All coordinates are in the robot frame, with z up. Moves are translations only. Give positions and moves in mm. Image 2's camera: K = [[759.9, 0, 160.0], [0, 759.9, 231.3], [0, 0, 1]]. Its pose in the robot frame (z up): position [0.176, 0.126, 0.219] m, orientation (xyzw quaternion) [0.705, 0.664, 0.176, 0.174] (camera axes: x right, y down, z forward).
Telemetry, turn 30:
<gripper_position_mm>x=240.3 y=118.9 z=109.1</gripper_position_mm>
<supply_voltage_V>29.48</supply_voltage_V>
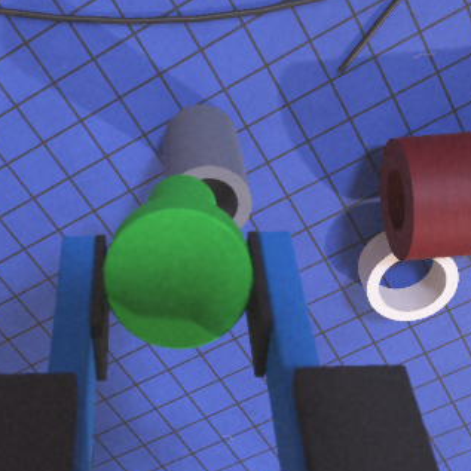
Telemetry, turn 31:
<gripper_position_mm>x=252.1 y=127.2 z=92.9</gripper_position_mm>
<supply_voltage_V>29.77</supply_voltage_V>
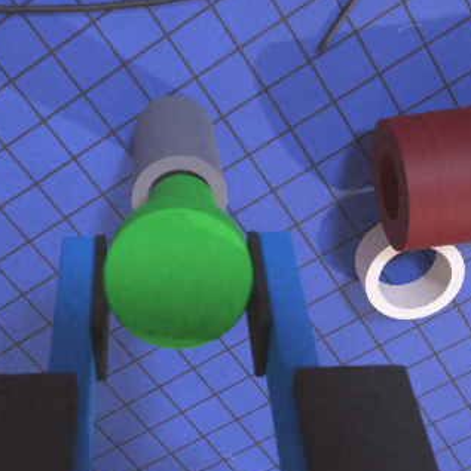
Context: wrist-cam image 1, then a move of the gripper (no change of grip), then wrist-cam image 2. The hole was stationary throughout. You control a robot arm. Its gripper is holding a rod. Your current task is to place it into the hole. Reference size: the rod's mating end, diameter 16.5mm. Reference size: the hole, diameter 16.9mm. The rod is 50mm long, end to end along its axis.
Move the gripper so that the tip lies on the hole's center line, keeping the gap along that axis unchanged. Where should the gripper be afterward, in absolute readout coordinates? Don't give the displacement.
x=255.9 y=127.0 z=92.9
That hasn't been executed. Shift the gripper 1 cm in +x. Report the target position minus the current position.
x=10.0 y=0.0 z=0.0
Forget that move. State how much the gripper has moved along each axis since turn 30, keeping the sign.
x=11.8 y=8.3 z=-16.2
